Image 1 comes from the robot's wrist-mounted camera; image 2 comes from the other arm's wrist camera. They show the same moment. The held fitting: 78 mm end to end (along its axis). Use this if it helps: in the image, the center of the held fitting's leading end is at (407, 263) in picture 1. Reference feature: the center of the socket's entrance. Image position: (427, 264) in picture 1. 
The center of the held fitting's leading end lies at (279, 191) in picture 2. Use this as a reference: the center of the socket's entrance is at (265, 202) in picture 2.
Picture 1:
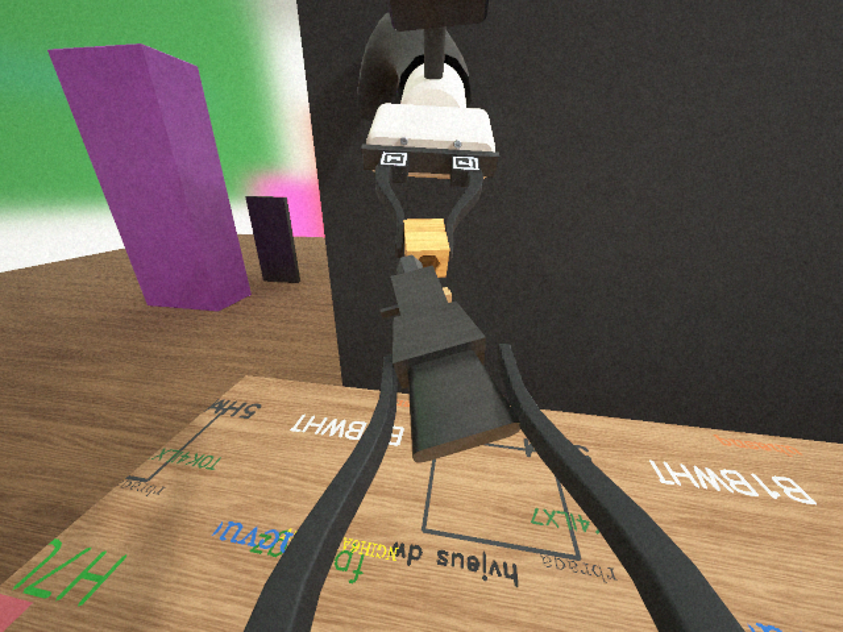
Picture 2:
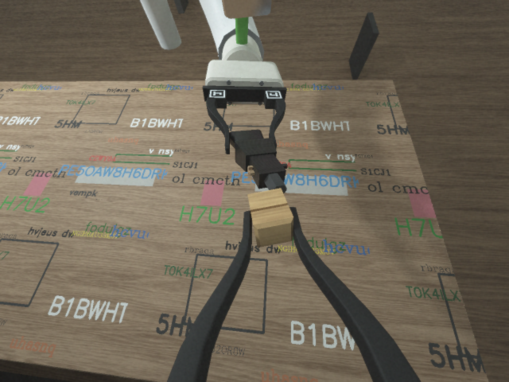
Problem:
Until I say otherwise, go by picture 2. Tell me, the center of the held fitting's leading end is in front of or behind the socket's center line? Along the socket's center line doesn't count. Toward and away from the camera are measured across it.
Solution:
In front
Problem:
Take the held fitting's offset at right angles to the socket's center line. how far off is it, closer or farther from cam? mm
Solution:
closer, 2 mm
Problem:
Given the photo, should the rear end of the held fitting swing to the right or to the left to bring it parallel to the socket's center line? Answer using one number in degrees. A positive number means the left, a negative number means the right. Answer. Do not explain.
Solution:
-7.4
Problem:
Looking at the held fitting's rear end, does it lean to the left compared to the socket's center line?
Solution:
Yes
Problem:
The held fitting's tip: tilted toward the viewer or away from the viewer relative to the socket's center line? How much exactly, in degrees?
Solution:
Away, 5.3 deg
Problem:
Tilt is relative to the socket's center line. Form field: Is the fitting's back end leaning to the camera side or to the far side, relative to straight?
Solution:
The back end leans 5.3° to the camera side.
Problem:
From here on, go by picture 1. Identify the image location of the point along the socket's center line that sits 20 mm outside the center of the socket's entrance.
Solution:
(432, 298)
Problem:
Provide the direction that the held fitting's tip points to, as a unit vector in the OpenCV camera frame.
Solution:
[-0.24, -0.74, 0.63]
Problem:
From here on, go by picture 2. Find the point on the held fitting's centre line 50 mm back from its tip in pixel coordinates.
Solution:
(254, 151)
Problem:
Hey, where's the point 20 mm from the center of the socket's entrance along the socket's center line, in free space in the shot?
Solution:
(259, 183)
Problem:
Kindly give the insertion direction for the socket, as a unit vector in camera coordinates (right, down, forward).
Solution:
[0.14, 0.60, -0.79]
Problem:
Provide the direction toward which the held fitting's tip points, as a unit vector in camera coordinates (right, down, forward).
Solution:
[0.29, 0.62, -0.73]
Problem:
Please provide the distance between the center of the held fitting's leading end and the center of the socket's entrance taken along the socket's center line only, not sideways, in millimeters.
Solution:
3 mm
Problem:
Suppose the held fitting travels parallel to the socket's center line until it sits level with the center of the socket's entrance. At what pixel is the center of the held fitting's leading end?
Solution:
(280, 194)
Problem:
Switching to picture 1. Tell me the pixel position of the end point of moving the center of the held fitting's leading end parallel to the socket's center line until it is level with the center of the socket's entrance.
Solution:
(407, 258)
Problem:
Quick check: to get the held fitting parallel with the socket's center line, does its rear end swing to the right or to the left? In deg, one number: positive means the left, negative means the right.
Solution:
8.7
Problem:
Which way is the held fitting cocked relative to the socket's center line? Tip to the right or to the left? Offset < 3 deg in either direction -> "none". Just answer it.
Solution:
Left
